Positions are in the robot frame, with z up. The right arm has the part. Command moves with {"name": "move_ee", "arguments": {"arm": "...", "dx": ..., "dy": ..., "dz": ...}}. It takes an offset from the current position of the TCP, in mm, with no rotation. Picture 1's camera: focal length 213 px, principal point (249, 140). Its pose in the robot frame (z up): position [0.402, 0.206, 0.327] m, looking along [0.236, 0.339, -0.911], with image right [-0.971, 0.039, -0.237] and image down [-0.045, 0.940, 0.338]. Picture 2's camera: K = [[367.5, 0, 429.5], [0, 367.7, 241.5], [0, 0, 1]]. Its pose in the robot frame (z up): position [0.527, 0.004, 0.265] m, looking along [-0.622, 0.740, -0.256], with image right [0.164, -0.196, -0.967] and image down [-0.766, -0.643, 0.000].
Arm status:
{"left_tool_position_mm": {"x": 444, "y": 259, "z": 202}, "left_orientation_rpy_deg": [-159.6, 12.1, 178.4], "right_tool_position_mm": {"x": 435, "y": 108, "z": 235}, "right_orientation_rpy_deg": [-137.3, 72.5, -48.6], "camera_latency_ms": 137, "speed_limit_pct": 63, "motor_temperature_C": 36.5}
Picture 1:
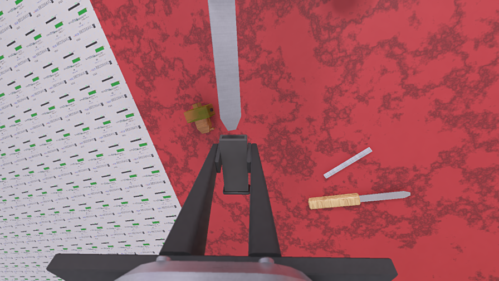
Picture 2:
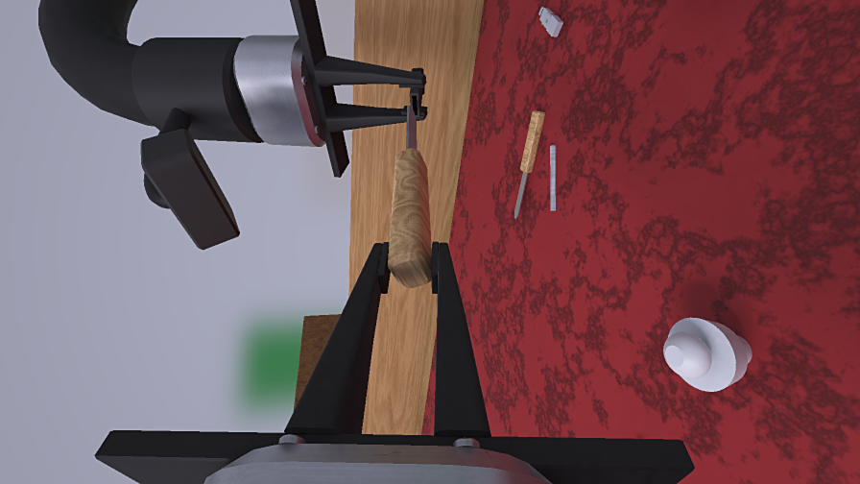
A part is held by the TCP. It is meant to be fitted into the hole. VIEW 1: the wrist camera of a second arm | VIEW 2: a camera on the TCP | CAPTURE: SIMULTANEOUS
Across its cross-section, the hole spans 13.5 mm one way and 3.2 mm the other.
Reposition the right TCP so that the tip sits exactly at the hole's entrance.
{"name": "move_ee", "arguments": {"arm": "right", "dx": 0, "dy": 5, "dz": -3}}
